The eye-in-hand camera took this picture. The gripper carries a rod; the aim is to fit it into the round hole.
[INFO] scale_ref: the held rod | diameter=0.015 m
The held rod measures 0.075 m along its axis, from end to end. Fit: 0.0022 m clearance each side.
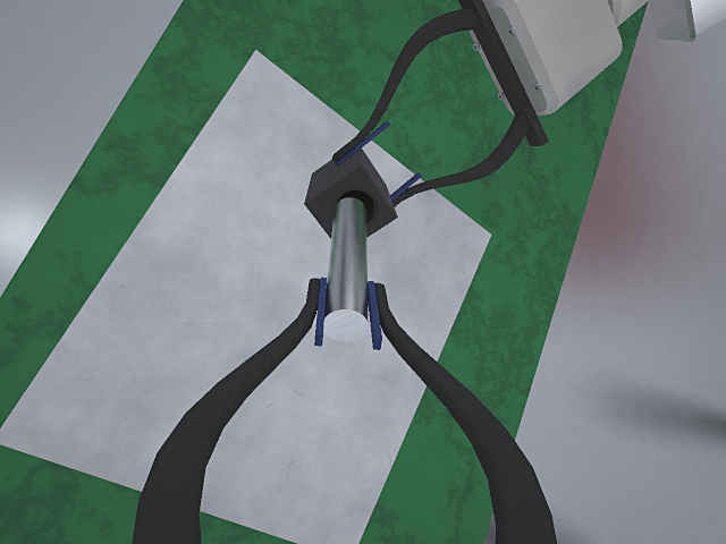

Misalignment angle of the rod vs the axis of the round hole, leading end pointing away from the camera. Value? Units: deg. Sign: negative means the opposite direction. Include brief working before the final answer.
Leading end at (350, 211)
50 mm back along its center line: (347, 278)
If it were straight, that would be at (352, 254)
The difference has a component of 24.8 px farther from the camera
At about 2.47 px/mm, that's 24.8 / 2.47 = 10.0 mm
Its back end leans asin(10.0 / 50) = 12° that way, so its leading end points closer to the camera
So: -12
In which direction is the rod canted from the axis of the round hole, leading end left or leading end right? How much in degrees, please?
3 degrees right
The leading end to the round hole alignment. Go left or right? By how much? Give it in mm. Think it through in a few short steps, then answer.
Leading end at (350, 211), round hole at (355, 210)
Gap along the axis ≈ 10.8 mm
Pushed straight in, it lands at (349, 205)
Its miss has a component of 5.1 px left
Scale that way ≈ 2.06 px/mm
Offset = 5.1 / 2.06 = 2.5 mm
So: 2.5 mm right
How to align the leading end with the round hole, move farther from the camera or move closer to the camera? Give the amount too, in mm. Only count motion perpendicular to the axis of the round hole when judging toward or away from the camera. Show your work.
Leading end at (350, 211), round hole at (355, 210)
Gap along the axis ≈ 10.8 mm
Pushed straight in, it lands at (349, 205)
Its miss has a component of 5.8 px closer to the camera
Scale that way ≈ 1.98 px/mm
Offset = 5.8 / 1.98 = 2.9 mm
So: 2.9 mm farther
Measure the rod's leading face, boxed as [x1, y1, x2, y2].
[334, 197, 366, 225]
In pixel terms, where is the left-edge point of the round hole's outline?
(335, 211)
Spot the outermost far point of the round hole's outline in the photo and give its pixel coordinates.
(356, 229)
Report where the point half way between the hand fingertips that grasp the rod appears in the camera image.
(347, 284)
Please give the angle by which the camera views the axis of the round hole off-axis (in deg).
18
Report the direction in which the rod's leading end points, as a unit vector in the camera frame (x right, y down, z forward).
[0.00, -0.61, 0.80]
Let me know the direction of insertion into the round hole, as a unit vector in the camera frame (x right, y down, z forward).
[-0.05, -0.43, 0.90]
